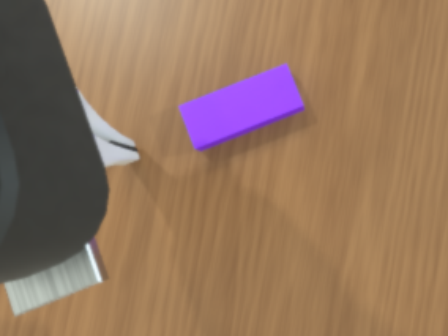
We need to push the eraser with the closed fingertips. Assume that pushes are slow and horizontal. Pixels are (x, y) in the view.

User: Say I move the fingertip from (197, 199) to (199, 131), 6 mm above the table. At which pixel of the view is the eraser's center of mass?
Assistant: (243, 108)

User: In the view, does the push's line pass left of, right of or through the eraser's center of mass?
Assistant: Left of it

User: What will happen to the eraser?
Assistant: It slides, and turns clockwise by about 20° (seen from above).
